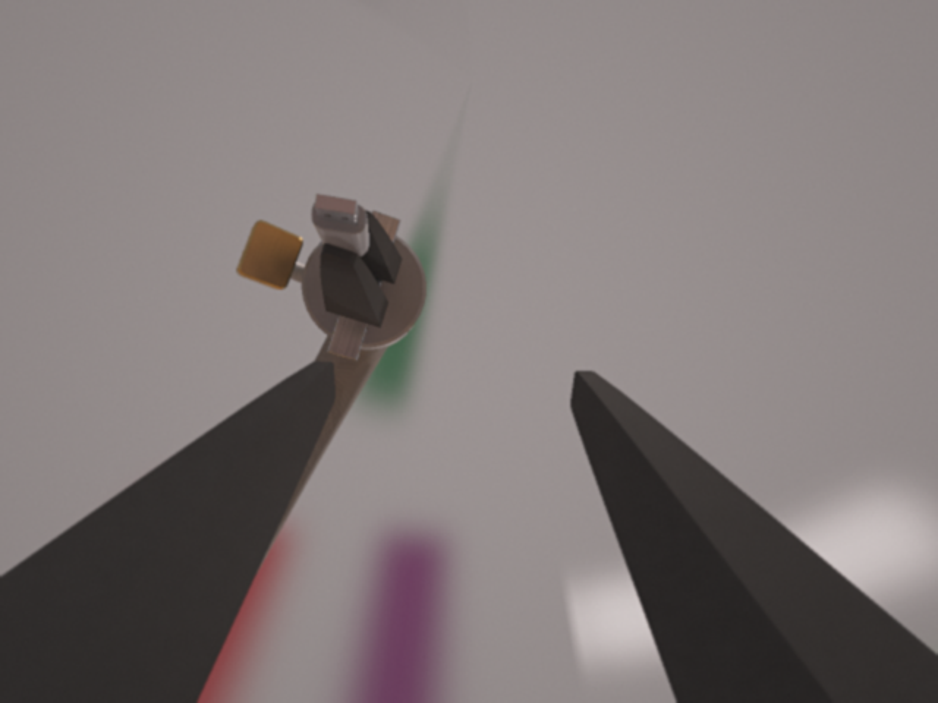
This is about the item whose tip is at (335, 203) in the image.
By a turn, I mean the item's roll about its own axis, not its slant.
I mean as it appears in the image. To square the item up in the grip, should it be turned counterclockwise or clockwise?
Clockwise
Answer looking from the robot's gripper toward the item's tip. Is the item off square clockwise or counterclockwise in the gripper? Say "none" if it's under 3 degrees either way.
Clockwise
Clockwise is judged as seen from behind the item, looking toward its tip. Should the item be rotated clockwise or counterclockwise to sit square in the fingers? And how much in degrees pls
Counterclockwise, 10.4 degrees
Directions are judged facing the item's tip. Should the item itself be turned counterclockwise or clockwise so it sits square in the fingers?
Clockwise
